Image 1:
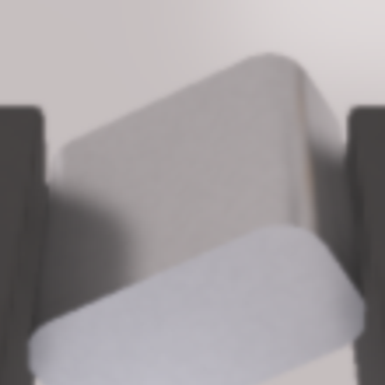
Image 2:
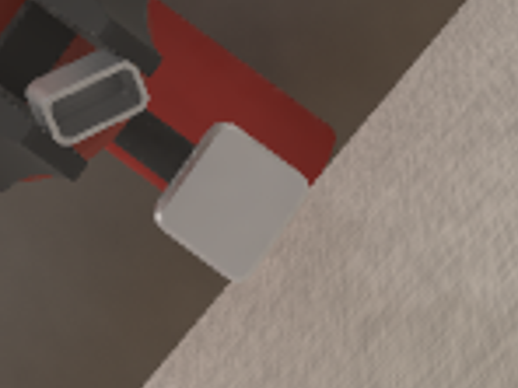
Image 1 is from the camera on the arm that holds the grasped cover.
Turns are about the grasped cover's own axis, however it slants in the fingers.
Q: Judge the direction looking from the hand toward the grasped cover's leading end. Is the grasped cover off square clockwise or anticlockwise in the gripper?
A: anticlockwise
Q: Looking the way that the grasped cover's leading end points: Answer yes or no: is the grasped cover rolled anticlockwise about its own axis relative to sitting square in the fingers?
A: yes
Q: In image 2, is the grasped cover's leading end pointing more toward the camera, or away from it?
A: toward
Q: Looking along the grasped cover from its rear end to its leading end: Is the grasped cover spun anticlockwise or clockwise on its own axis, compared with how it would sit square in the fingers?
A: anticlockwise
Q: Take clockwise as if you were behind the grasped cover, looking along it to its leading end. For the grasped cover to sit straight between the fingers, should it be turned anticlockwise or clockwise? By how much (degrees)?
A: clockwise, 30°
